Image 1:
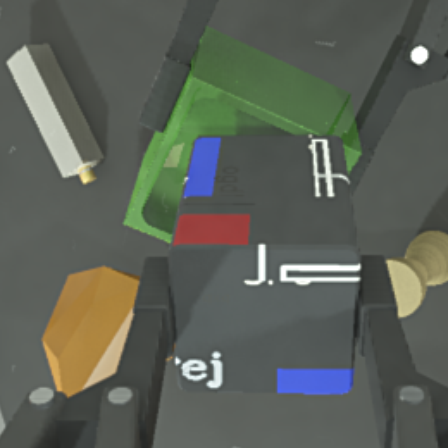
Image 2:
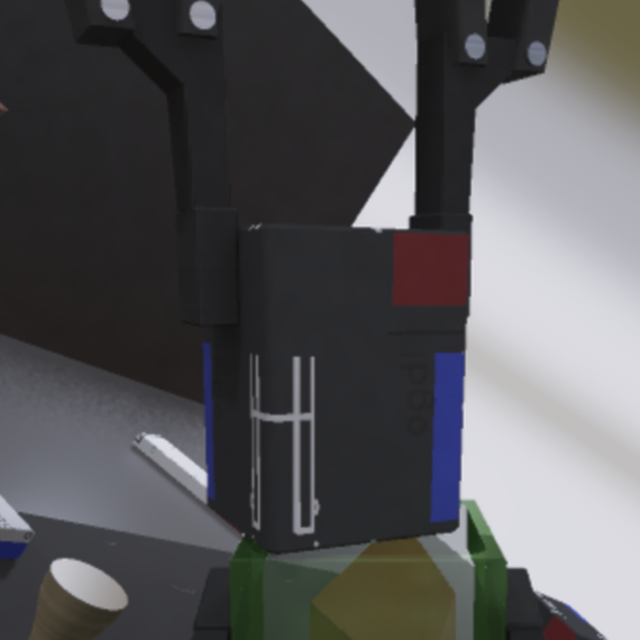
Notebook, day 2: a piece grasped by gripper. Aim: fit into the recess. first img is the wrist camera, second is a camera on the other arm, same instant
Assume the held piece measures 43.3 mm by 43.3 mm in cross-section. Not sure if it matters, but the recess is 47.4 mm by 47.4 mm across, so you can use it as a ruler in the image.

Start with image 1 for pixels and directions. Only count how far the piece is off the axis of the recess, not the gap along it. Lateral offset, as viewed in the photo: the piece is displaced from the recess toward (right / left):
Right
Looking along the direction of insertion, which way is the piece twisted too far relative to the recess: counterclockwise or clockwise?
counterclockwise
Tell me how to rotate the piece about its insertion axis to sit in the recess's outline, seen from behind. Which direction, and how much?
Clockwise, 26 degrees
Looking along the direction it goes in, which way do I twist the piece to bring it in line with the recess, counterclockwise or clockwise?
Twist it 26° clockwise.
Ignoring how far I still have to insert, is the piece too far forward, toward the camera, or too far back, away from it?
It's too far back.
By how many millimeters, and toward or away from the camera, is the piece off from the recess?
1.8 mm away from the camera.
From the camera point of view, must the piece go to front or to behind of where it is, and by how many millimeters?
To front, 1.8 mm
